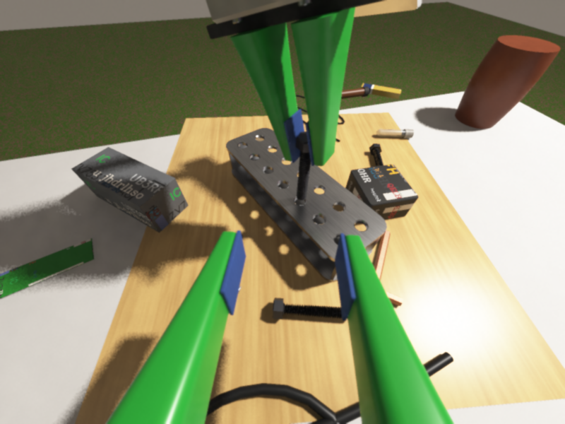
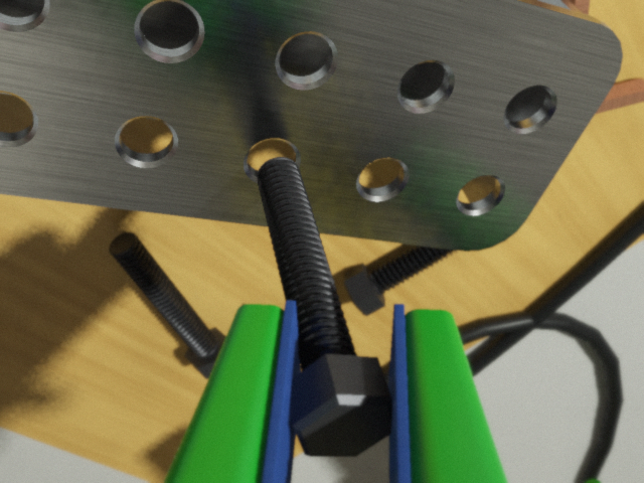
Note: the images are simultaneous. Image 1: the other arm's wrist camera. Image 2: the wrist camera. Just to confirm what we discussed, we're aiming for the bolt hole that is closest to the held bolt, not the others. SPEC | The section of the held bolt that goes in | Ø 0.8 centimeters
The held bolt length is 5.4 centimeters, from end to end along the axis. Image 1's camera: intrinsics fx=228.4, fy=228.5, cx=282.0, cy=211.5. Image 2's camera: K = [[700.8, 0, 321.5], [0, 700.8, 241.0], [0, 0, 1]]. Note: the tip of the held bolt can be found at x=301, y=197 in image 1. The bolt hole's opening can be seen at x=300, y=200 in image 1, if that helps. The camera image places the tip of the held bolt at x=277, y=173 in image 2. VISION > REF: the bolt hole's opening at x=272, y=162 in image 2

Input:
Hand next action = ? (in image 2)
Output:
It's lined up and straight, so push it straight in.
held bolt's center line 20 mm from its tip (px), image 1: x=303, y=178
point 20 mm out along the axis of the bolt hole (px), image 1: x=302, y=182
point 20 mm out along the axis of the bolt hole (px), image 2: x=291, y=233
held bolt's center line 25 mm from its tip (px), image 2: x=303, y=269
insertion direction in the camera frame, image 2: [-0.20, -0.66, 0.72]
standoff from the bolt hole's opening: 0.0041 m
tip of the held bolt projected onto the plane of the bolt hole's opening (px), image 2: x=274, y=160
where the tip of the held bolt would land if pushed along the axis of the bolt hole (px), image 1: x=300, y=200
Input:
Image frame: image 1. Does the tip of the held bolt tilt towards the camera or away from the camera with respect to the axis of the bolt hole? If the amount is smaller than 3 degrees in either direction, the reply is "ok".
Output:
ok
